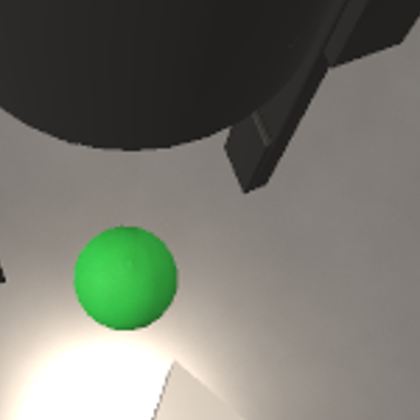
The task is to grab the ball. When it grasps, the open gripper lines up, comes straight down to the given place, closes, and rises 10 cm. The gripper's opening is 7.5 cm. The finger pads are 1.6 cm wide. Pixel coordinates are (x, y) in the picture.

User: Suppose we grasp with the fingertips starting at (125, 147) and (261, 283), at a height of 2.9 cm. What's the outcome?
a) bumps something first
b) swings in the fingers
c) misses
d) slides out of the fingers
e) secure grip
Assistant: c
